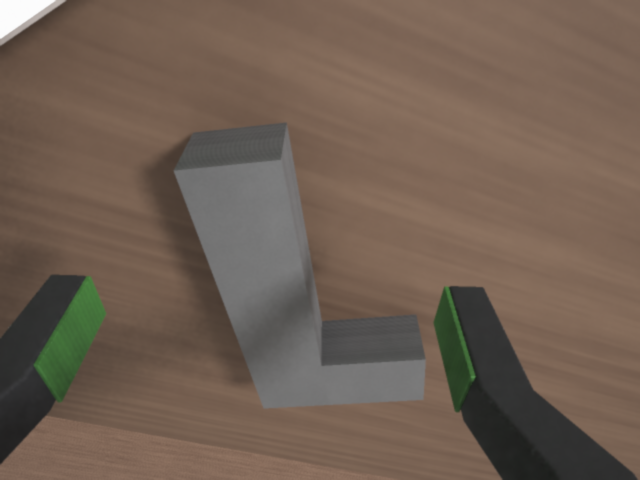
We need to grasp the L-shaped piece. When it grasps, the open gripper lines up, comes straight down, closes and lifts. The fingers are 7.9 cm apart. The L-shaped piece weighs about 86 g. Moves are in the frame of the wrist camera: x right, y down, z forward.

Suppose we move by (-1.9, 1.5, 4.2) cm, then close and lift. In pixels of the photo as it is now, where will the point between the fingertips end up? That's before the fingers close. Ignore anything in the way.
(225, 326)

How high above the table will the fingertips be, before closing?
2.7 cm

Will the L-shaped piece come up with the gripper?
No
